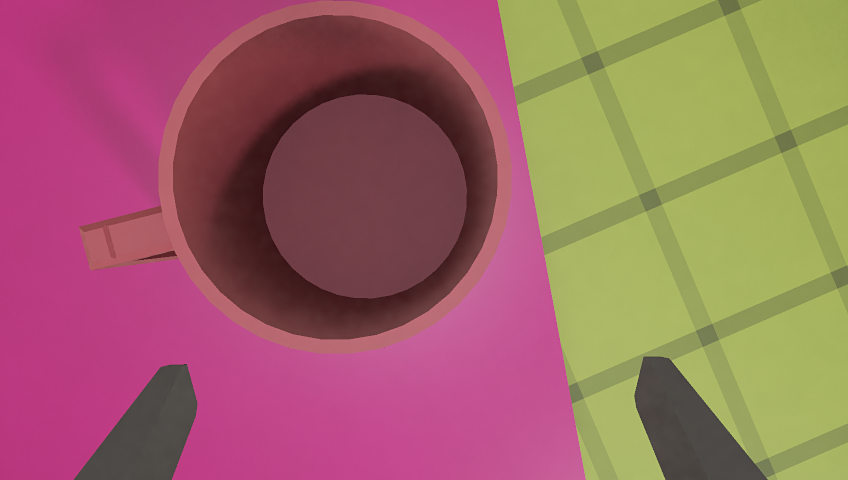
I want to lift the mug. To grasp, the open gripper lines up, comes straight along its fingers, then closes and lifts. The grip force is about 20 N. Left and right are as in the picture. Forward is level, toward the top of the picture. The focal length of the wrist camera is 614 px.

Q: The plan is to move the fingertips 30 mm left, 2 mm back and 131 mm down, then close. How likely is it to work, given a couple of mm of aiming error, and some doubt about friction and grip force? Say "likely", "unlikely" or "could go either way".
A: unlikely

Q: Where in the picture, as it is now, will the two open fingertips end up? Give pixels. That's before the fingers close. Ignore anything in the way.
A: (239, 301) and (431, 298)

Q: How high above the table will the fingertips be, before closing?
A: 14 mm

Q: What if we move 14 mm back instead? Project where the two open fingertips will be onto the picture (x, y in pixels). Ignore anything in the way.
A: (193, 470) and (638, 461)

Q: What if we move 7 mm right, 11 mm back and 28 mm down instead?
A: (275, 401) and (622, 395)
